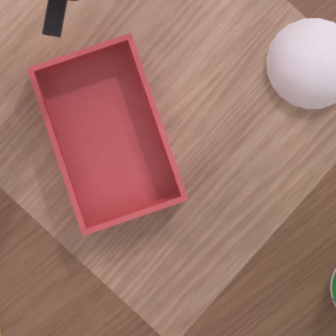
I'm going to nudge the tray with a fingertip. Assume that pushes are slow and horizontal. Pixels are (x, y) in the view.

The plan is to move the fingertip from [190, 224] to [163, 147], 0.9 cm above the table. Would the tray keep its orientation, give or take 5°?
No
